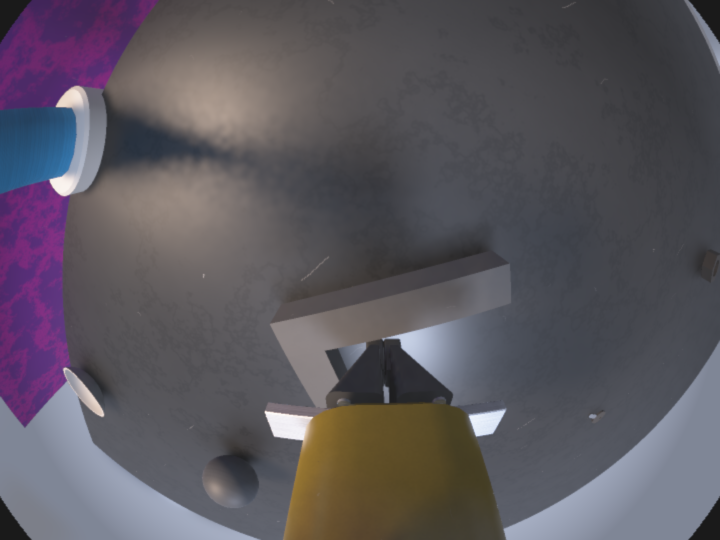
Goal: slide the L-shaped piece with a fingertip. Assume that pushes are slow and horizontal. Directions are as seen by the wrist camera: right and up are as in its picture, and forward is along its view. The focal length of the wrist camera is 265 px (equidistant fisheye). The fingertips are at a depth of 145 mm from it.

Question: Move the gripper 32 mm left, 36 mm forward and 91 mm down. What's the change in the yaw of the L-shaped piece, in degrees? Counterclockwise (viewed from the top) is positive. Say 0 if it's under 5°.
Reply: -17

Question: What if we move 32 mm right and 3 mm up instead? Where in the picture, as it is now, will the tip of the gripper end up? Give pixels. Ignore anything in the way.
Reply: (437, 339)

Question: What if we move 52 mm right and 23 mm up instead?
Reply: (470, 305)

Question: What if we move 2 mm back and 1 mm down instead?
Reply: (383, 350)
